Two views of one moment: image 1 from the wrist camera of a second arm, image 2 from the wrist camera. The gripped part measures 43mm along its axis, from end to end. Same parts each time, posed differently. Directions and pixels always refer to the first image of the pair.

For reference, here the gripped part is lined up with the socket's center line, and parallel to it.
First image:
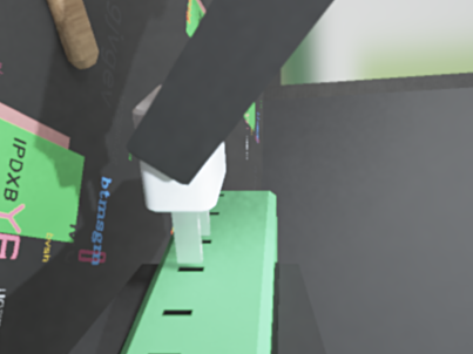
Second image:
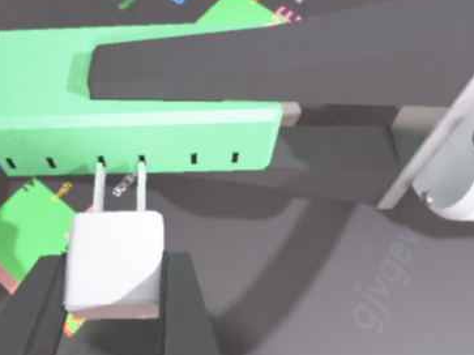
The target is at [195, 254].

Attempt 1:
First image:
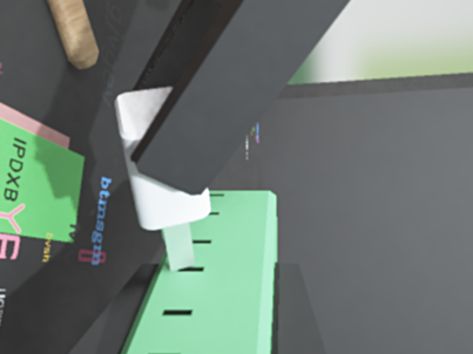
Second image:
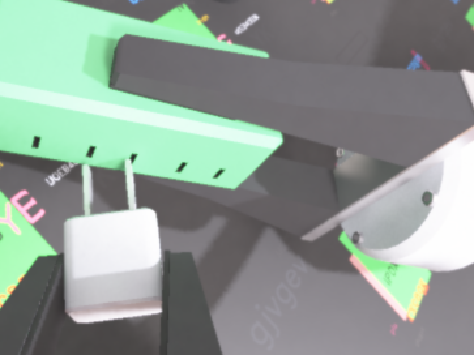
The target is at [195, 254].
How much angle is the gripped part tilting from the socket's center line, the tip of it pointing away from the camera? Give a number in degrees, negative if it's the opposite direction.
7
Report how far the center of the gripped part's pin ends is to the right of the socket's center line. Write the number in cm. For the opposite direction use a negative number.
-0.5
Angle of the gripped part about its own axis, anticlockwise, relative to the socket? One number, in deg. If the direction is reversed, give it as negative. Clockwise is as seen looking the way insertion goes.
22
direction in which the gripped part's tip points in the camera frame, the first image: [0.00, 0.86, 0.51]

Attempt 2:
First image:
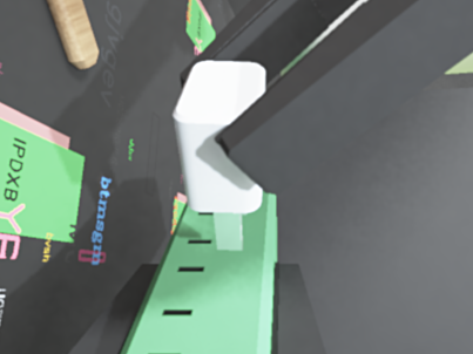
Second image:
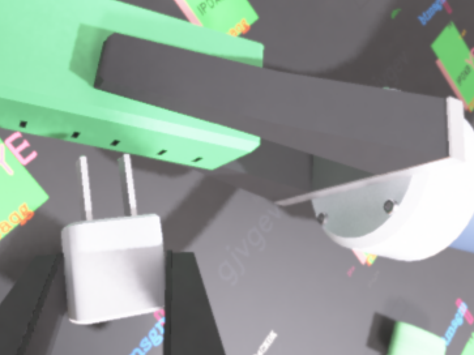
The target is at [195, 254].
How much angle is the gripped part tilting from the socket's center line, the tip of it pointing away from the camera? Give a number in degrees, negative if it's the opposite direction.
14
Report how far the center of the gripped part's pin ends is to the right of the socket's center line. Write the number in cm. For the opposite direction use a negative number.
1.0
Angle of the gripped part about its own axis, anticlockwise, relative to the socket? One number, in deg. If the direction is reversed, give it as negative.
-1
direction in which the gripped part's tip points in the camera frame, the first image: [-0.02, 0.79, 0.61]

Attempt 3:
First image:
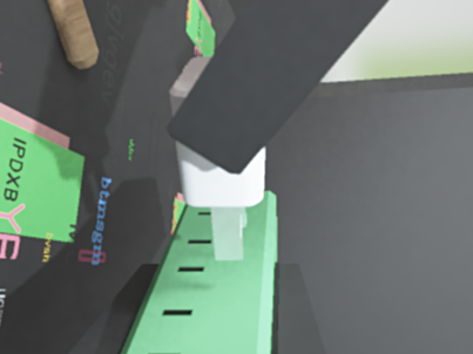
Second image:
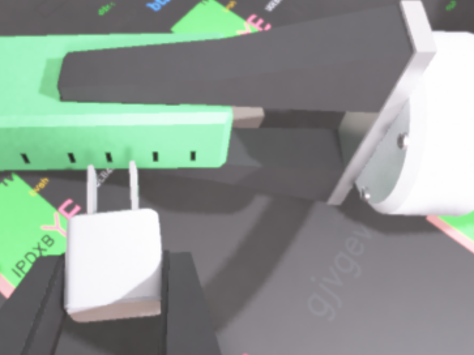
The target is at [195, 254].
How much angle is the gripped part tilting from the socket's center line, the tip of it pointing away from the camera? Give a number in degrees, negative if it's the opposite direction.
4
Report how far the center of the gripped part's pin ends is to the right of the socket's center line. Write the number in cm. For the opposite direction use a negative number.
1.0
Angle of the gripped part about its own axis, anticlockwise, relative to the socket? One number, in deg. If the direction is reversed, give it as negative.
1
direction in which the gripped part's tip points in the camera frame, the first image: [0.00, 0.88, 0.47]

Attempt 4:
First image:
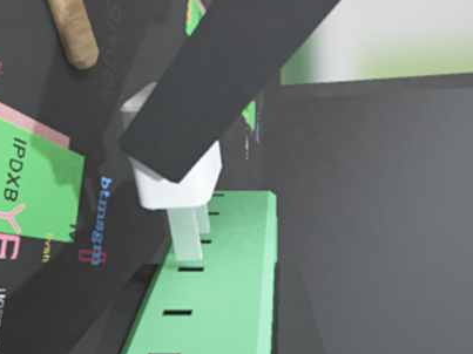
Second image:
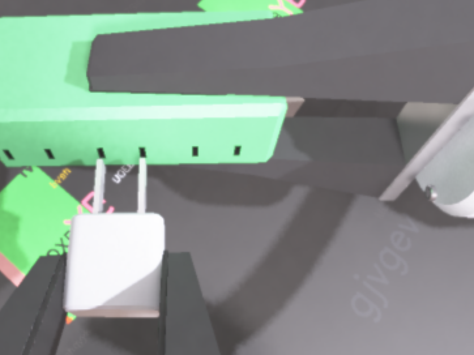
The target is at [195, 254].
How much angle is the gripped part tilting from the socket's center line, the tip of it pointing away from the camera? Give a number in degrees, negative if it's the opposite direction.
-1
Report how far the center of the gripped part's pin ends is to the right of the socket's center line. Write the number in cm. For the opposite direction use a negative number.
0.0
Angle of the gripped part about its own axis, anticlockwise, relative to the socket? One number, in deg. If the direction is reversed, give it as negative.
0
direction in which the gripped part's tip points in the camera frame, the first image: [0.06, 0.92, 0.39]
